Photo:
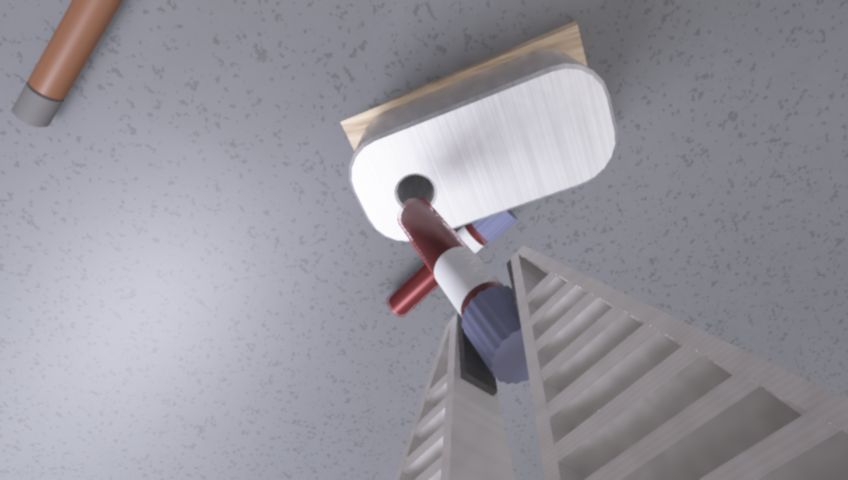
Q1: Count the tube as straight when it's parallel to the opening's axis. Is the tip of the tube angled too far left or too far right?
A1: Too far left
